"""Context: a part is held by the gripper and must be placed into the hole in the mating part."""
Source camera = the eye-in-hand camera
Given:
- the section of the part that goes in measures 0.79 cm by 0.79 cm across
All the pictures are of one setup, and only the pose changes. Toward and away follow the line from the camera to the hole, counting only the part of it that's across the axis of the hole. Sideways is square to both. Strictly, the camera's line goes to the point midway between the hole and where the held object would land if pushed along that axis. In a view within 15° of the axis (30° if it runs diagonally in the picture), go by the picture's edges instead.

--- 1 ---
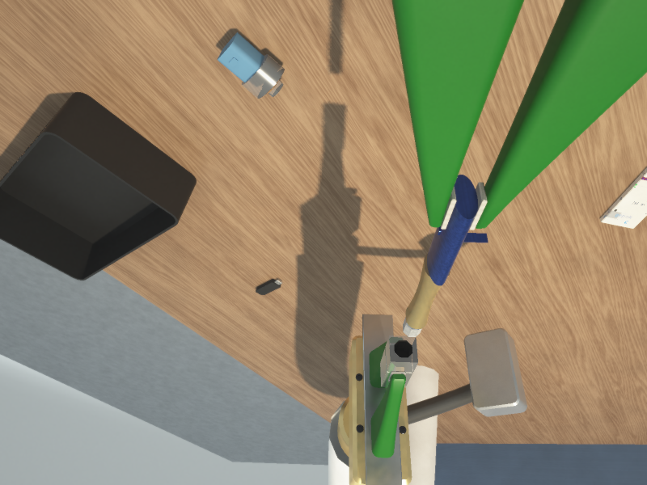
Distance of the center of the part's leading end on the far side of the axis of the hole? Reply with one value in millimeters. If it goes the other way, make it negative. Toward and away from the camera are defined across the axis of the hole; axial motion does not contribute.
0.0

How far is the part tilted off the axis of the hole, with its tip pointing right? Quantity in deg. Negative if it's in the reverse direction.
0
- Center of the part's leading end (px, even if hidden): (411, 329)
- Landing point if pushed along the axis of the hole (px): (403, 348)
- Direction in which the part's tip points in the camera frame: [-0.01, 0.55, 0.83]

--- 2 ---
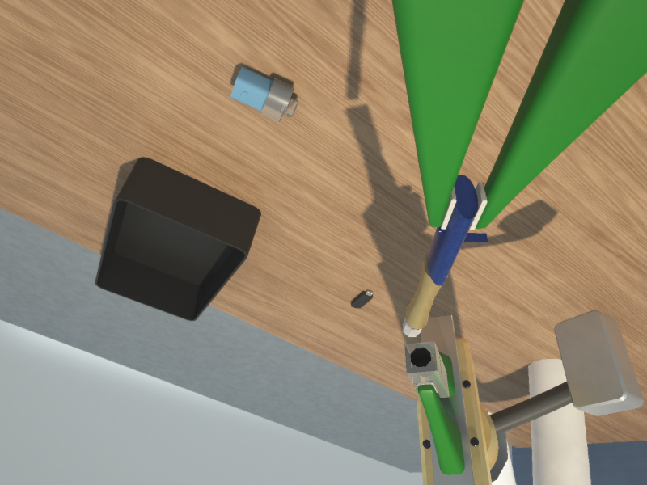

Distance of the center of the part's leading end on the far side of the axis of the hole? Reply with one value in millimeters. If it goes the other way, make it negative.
11.6

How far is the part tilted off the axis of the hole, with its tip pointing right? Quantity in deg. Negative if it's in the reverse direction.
-18
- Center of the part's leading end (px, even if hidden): (411, 329)
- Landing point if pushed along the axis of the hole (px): (413, 333)
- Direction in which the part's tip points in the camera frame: [-0.01, 0.55, 0.83]

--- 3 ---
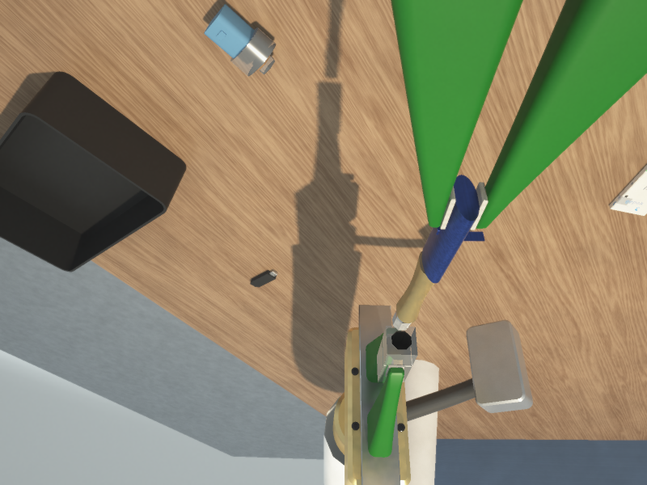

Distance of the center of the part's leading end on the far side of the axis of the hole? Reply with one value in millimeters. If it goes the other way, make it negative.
6.7

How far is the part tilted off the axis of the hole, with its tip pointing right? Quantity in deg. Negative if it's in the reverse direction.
-3
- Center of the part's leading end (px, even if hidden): (400, 322)
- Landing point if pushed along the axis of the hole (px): (399, 325)
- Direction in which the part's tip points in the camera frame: [-0.06, 0.52, 0.85]

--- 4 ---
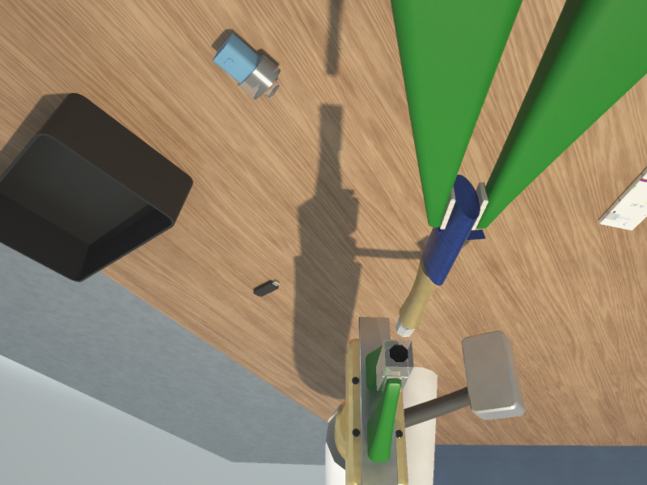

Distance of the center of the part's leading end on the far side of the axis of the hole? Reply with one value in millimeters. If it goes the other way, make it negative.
2.3

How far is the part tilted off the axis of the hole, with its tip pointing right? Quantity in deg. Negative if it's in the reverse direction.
-2
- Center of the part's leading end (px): (404, 329)
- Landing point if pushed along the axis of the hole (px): (397, 347)
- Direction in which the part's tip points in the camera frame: [-0.05, 0.55, 0.83]

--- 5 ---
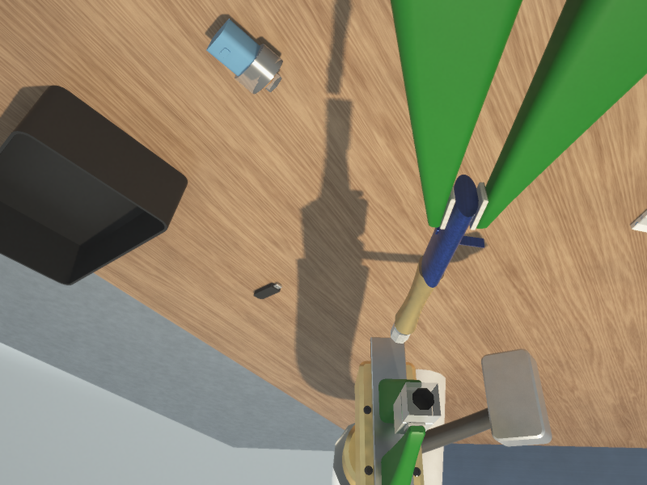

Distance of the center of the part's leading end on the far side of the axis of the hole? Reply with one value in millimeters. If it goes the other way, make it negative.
19.6

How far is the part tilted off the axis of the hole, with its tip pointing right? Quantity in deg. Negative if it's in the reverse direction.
-1
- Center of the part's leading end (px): (398, 335)
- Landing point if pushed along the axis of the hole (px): (398, 335)
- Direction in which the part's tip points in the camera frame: [-0.08, 0.58, 0.81]

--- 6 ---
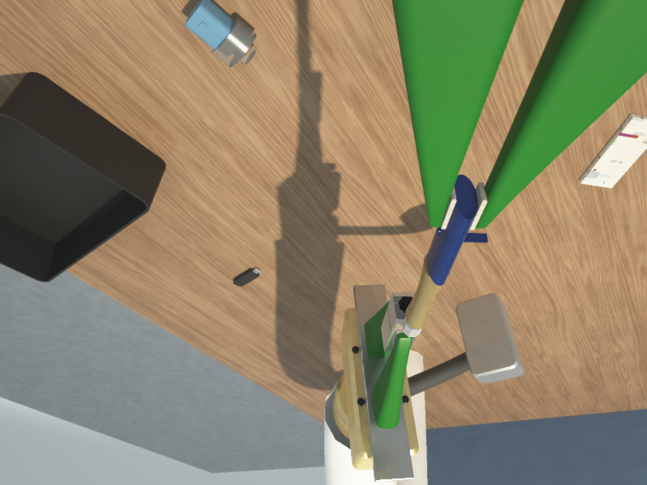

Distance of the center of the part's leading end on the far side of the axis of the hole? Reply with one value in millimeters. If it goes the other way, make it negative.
-11.4

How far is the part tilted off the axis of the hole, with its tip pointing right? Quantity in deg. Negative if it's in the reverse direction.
1
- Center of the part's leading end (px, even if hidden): (411, 329)
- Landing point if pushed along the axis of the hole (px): (411, 329)
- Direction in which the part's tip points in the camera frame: [-0.01, 0.55, 0.83]

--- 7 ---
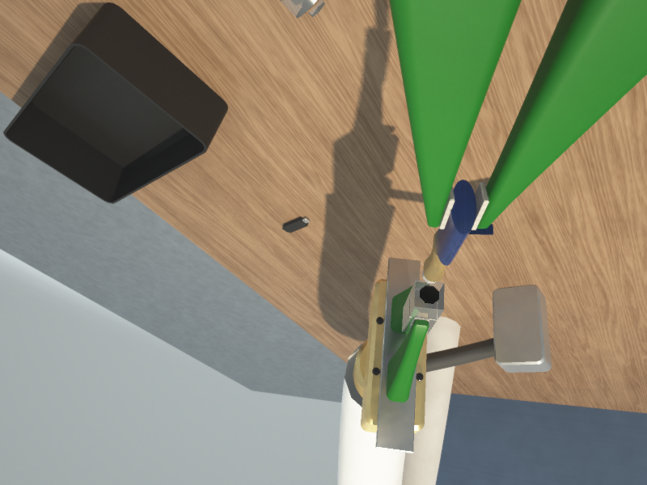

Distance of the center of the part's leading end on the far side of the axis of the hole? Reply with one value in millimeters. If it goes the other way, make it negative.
8.7

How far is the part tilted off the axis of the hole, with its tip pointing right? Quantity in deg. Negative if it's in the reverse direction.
0
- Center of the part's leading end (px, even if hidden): (430, 275)
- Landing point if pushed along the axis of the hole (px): (430, 276)
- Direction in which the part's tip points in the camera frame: [0.12, 0.27, 0.96]
